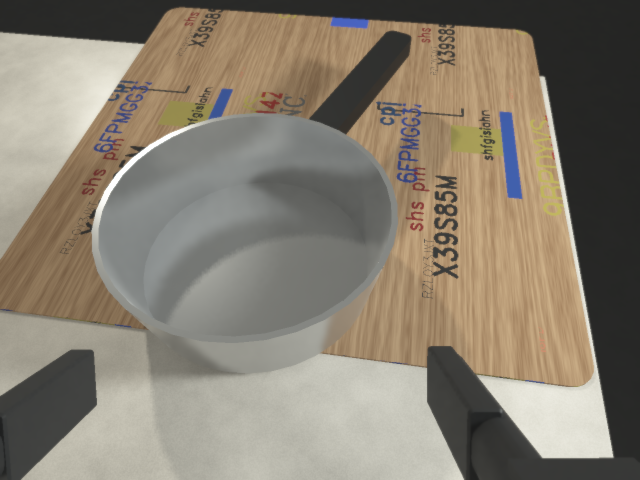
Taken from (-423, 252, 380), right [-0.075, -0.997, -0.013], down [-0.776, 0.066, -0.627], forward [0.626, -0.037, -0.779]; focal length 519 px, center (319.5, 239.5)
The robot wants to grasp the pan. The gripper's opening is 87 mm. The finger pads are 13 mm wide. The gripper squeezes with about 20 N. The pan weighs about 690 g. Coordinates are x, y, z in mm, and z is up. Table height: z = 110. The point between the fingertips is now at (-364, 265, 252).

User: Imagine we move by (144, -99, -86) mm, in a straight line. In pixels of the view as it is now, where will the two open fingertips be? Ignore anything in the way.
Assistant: (373, 191) and (525, 189)

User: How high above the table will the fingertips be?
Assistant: 55 mm

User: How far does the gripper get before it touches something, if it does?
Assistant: All the way

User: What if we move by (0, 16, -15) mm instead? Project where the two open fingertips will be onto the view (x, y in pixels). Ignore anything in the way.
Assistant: (56, 403) and (362, 401)

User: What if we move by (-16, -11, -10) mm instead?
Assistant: (139, 446) and (474, 444)

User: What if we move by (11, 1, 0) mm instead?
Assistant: (100, 342) and (416, 339)

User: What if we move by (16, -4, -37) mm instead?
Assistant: (154, 376) and (412, 374)
